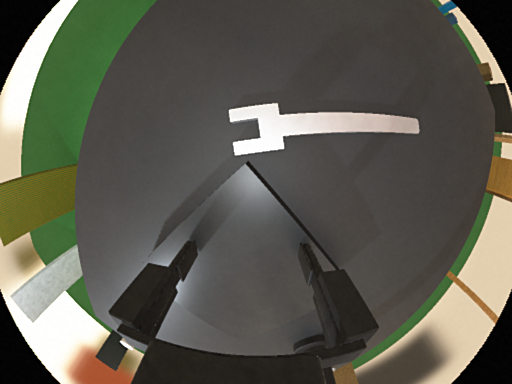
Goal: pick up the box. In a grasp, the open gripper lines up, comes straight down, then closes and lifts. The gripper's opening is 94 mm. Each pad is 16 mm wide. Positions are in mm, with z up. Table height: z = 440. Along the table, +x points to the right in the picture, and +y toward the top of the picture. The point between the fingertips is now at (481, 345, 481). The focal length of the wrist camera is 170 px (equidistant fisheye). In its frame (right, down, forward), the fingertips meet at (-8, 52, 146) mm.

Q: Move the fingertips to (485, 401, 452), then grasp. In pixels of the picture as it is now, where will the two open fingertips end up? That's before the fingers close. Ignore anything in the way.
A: (204, 182) and (301, 183)

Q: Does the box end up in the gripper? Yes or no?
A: No

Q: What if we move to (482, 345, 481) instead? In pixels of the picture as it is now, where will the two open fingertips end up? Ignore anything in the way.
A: (198, 247) and (299, 250)

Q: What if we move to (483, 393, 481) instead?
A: (191, 199) and (305, 200)

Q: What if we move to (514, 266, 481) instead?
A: (236, 304) and (316, 301)

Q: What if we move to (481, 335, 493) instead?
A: (194, 263) and (299, 266)

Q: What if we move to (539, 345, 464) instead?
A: (258, 241) and (345, 237)
